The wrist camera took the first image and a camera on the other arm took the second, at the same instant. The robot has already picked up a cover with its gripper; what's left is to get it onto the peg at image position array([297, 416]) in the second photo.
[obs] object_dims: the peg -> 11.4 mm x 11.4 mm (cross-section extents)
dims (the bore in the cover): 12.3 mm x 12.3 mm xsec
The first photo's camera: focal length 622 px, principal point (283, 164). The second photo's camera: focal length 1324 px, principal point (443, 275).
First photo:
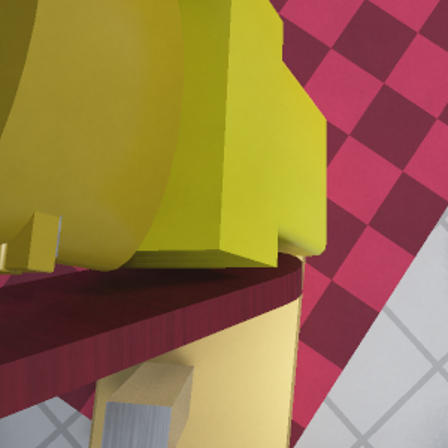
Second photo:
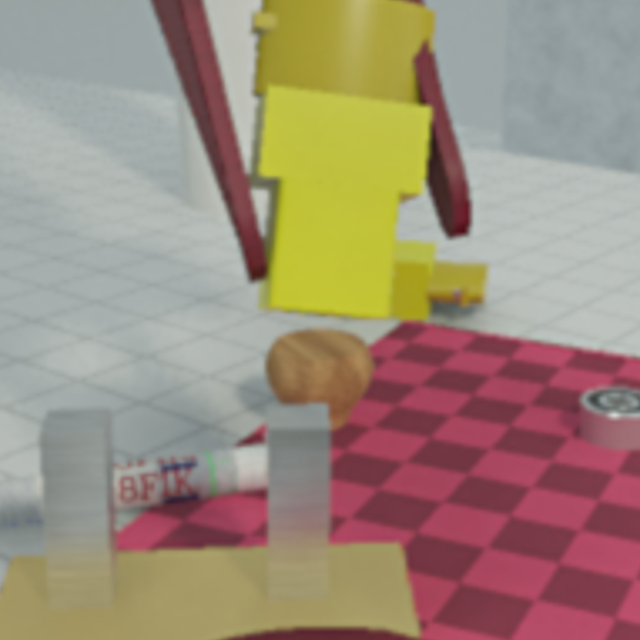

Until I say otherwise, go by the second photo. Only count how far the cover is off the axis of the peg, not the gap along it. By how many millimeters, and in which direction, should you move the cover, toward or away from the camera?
17.2 mm away from the camera
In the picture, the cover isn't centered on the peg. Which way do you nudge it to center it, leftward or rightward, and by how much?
Leftward, 3.9 mm
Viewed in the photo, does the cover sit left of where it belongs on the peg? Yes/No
No
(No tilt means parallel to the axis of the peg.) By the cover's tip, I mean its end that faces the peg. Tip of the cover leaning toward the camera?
Yes
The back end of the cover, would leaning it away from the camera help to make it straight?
No
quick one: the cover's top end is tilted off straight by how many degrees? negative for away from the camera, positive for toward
-20.2°
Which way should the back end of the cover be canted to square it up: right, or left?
It should be canted left.
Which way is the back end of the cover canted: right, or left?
It's canted right.
